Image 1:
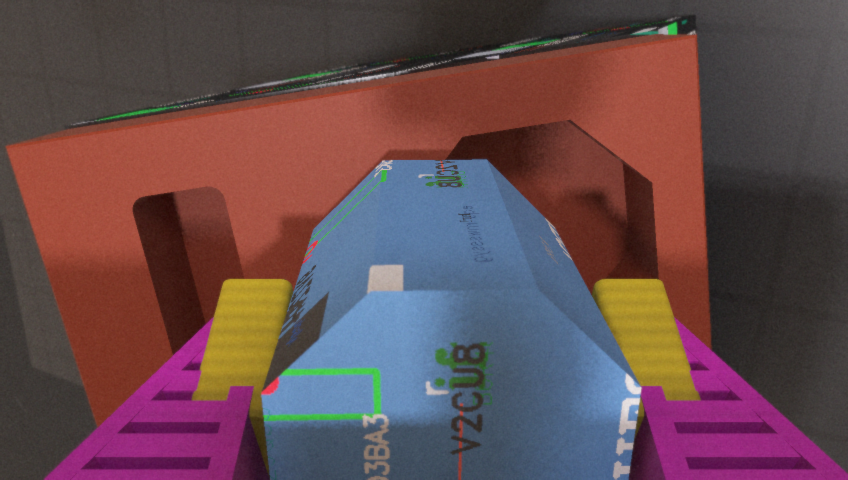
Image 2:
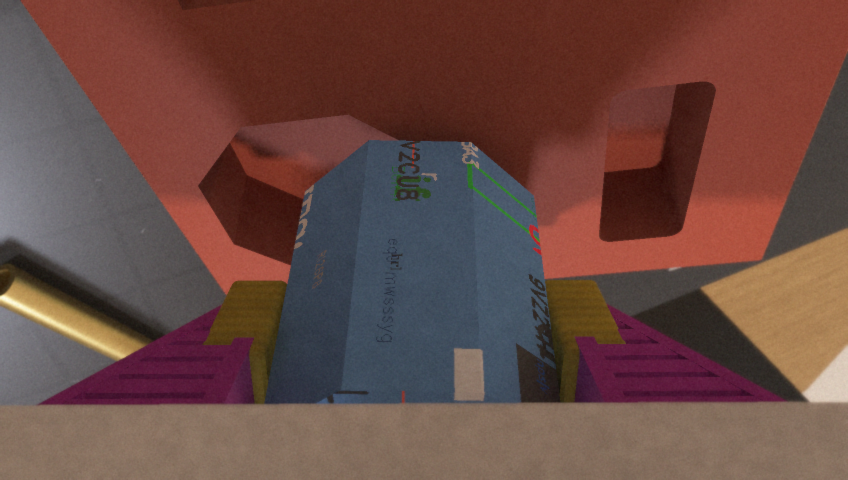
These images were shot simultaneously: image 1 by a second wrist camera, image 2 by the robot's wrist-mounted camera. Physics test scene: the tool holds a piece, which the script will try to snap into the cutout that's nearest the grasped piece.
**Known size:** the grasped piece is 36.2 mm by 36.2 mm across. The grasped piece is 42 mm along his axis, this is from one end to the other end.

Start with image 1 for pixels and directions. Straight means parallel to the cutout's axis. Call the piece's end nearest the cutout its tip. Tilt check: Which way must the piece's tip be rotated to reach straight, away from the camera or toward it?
The tip must be rotated 6° away from the camera.
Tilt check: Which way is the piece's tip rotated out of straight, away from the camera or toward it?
The tip is rotated 6° toward the camera.
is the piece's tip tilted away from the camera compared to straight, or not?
no
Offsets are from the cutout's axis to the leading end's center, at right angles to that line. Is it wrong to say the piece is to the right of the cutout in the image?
Yes
